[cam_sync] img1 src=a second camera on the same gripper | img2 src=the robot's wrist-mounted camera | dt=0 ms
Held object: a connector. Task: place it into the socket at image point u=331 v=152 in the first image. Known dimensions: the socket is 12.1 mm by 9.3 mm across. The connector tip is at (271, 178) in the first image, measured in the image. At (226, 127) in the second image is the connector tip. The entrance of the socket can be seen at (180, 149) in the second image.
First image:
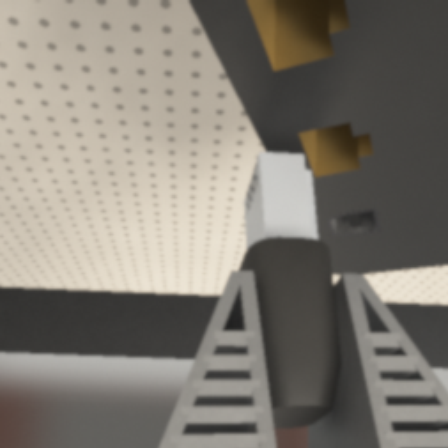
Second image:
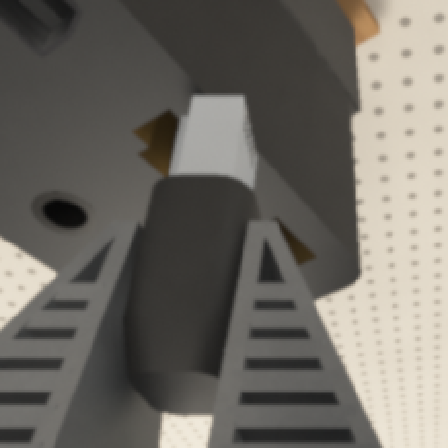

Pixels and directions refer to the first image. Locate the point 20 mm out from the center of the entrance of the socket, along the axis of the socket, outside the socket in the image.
(330, 284)

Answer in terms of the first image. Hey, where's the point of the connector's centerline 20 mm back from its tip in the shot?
(280, 297)

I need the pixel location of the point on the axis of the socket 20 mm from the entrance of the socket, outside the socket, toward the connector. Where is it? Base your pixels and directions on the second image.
(158, 253)

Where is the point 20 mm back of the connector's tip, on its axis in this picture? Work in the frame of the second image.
(208, 250)

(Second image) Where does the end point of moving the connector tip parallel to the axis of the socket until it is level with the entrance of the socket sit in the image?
(228, 118)

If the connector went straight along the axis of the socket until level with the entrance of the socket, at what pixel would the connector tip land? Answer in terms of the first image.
(272, 165)

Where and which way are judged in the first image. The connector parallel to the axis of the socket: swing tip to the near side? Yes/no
yes

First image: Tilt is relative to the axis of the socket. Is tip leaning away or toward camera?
away

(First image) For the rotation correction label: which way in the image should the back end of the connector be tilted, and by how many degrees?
Left, 5°

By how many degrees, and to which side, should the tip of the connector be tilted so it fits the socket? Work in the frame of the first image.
5° to the right

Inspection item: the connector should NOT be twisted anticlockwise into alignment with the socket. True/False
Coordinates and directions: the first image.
False

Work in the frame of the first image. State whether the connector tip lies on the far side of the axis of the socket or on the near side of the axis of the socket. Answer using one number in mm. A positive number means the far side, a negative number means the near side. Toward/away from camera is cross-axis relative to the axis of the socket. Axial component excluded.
+2.6

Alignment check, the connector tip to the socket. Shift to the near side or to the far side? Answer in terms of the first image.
near side

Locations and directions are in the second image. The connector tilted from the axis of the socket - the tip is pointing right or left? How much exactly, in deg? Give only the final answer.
0 degrees
